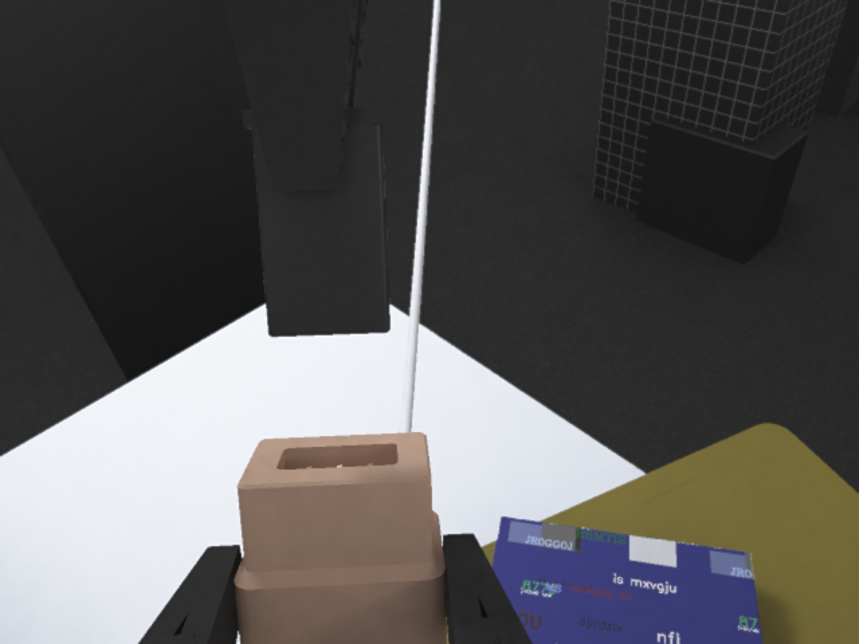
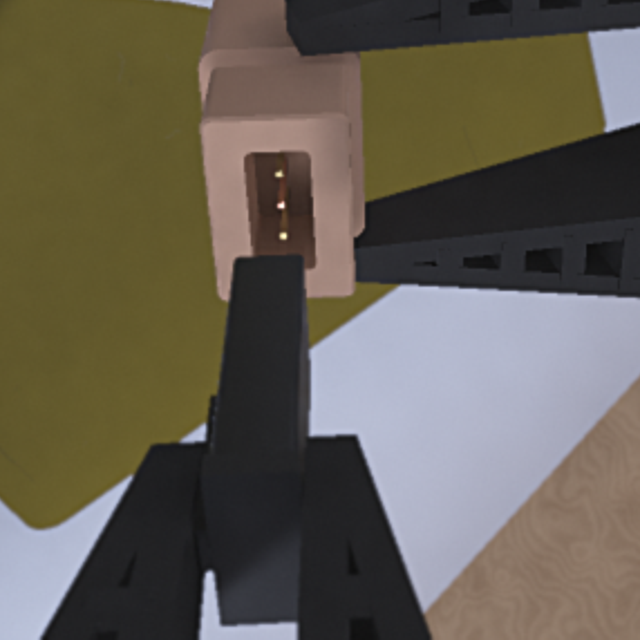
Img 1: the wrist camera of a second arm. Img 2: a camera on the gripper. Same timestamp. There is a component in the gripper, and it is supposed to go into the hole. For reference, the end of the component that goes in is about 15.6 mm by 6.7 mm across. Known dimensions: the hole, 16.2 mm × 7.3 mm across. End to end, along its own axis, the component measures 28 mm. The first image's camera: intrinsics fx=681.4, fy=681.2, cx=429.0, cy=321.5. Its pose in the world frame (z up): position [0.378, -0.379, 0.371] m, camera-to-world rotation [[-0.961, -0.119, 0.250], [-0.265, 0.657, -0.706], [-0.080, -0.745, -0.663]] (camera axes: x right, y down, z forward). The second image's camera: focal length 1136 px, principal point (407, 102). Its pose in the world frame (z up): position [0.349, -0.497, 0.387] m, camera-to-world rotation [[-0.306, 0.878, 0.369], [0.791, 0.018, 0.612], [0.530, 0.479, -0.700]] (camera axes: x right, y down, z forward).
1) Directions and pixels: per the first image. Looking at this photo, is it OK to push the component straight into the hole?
Yes. It's lined up and straight, so guide it straight in.
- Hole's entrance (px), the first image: (339, 456)
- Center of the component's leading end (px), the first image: (331, 329)
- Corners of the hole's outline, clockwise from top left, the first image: (284, 448), (397, 443), (397, 464), (275, 470)
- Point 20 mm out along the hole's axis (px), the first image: (330, 314)
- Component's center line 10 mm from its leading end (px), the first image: (327, 254)
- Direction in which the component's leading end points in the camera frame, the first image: [0.03, 0.98, 0.22]
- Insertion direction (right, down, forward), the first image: [0.03, 0.98, 0.22]
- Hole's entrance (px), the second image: (280, 213)
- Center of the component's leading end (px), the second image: (273, 317)
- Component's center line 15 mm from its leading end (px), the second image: (266, 429)
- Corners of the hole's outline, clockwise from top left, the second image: (242, 152), (310, 150), (316, 269), (253, 272)
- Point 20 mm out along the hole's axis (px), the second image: (272, 331)
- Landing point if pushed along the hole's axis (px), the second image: (280, 213)
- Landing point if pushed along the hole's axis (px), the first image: (339, 456)
